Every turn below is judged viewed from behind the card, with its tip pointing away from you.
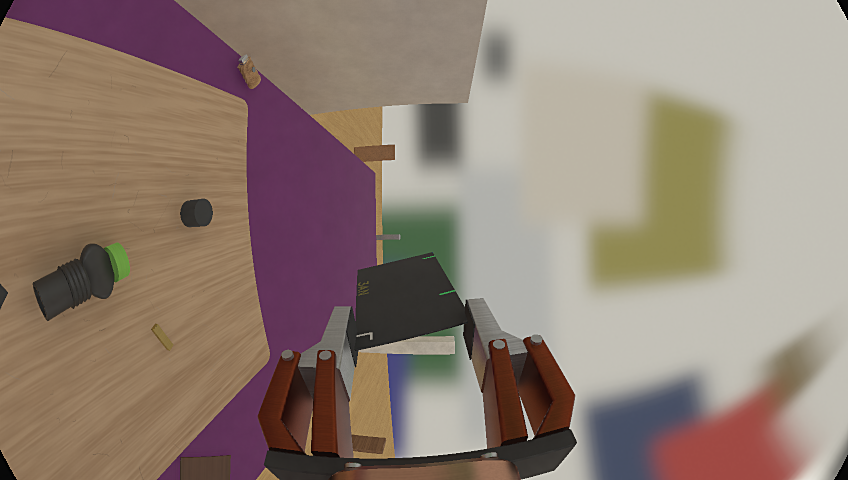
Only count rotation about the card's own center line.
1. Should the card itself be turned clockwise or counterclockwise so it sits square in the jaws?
Clockwise
